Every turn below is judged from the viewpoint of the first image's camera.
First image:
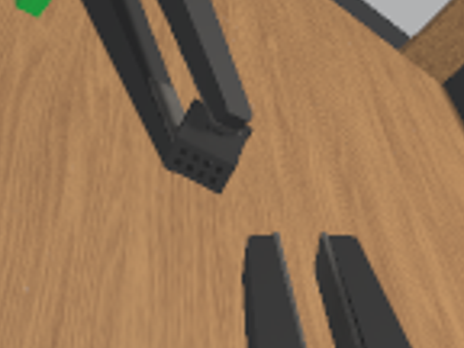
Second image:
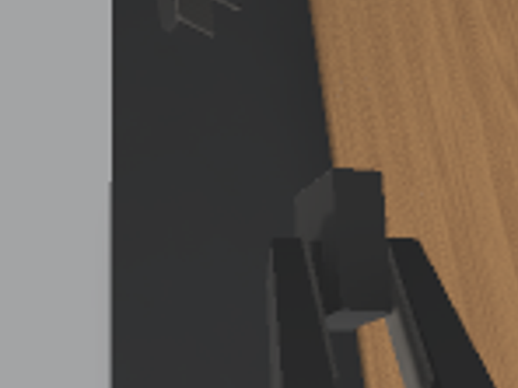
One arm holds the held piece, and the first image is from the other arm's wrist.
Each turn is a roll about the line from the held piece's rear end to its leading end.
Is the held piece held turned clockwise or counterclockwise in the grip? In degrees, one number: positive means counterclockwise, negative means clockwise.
13
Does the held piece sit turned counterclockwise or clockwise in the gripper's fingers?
counterclockwise
